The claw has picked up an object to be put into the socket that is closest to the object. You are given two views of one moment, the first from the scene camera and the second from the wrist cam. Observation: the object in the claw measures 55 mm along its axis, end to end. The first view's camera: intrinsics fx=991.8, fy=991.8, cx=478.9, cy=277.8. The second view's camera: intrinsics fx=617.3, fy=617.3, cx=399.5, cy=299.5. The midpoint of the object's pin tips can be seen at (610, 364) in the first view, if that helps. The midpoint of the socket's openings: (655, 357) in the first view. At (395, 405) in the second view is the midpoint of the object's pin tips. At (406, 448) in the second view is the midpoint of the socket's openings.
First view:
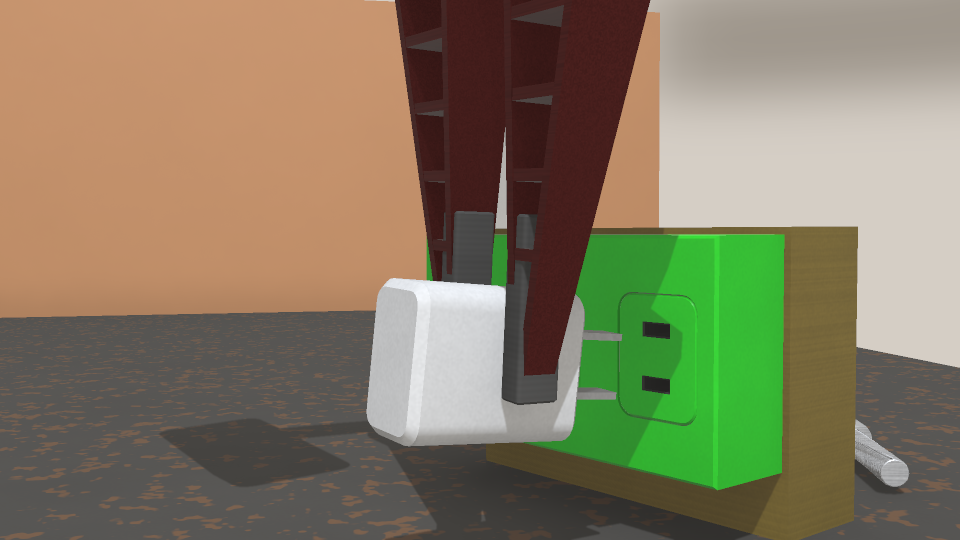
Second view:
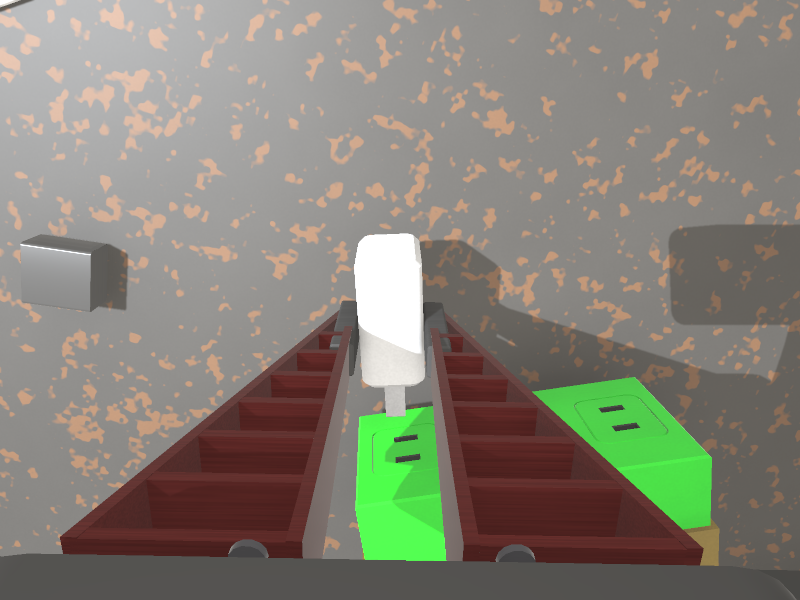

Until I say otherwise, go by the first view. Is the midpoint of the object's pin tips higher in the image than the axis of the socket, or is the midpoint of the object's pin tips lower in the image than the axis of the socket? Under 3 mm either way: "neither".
neither
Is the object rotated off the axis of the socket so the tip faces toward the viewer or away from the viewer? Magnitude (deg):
4 degrees toward
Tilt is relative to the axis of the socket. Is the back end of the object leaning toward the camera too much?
No
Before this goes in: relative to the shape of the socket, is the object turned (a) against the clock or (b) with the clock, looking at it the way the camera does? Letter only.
b
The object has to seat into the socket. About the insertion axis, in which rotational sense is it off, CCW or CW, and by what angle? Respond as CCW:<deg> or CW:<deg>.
CW:3
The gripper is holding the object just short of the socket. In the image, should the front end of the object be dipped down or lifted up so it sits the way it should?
up
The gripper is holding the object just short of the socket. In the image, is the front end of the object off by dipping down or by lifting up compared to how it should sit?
down
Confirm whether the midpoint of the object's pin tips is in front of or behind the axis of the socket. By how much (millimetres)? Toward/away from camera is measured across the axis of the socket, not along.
1 mm in front
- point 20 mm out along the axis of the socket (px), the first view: (595, 365)
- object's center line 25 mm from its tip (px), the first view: (519, 362)
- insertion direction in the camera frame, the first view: [0.77, -0.03, 0.63]
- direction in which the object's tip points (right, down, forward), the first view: [0.83, 0.06, 0.56]
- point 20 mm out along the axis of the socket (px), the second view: (398, 395)
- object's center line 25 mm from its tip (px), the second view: (392, 337)
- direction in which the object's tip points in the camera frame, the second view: [0.04, 0.92, 0.40]
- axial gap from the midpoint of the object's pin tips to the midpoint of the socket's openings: 17 mm
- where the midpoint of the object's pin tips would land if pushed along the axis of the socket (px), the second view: (402, 448)
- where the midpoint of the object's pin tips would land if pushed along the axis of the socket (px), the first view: (660, 358)
